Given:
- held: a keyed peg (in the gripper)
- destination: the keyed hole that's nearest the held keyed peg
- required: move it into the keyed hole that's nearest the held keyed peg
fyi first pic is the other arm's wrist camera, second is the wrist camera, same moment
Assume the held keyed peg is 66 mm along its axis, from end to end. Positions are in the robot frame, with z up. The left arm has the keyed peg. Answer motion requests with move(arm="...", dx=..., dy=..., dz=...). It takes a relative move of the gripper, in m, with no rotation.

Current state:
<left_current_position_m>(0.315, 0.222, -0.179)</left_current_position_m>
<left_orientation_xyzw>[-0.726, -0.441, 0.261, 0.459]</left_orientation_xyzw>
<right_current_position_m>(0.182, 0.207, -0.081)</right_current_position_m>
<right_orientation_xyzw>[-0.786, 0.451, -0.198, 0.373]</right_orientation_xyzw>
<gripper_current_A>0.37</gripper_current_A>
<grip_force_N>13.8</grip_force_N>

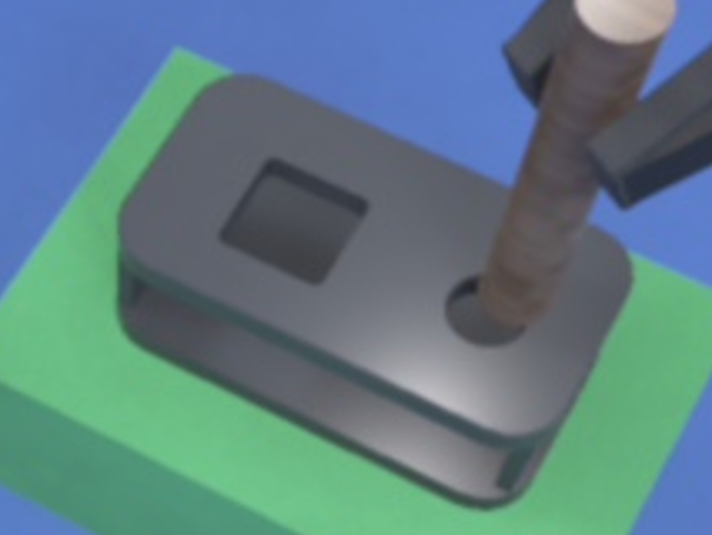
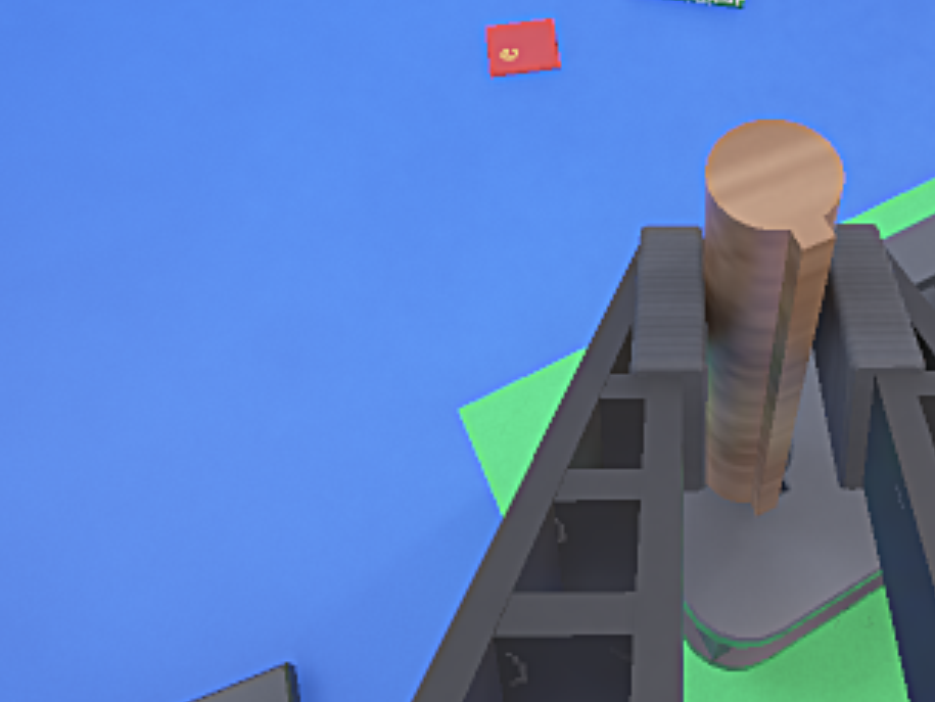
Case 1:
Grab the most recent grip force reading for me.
13.8 N
